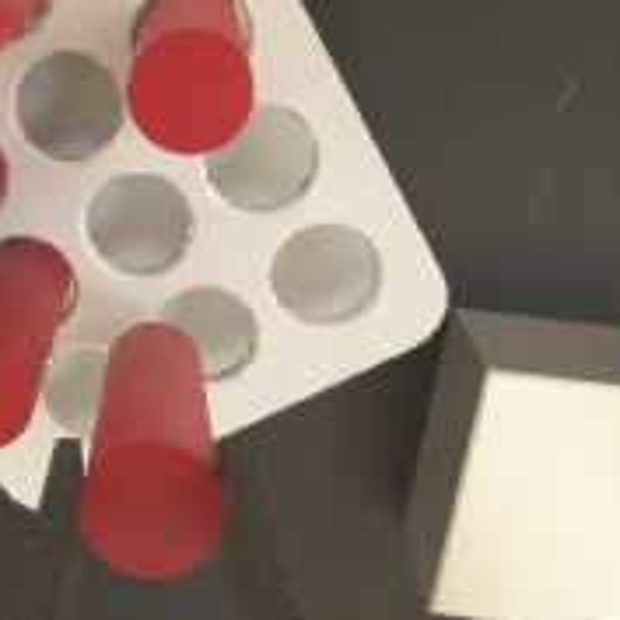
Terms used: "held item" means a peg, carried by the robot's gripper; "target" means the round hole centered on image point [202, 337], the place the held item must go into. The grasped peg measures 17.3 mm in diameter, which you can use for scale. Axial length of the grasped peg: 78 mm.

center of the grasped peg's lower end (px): (153, 368)
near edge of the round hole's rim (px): (204, 288)
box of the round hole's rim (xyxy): [150, 289, 254, 384]
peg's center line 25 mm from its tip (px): (153, 401)
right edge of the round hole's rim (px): (254, 339)
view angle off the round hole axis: 22 degrees
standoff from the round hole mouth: 11.3 mm
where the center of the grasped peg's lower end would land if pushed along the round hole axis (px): (155, 344)
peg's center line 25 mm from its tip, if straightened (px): (148, 428)
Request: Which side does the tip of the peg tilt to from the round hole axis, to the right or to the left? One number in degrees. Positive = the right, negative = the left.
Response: -1
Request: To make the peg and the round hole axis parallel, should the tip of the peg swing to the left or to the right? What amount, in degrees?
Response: 1 degree right
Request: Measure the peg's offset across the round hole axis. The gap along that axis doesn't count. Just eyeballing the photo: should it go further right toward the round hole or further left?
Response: It should go further right.
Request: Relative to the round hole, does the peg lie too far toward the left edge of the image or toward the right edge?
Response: It lies too far toward the left edge.
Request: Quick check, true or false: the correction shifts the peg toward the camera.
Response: True
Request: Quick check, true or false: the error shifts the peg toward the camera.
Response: False
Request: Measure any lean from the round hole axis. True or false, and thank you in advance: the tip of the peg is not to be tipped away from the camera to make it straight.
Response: True
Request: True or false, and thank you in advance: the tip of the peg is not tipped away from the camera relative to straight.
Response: False
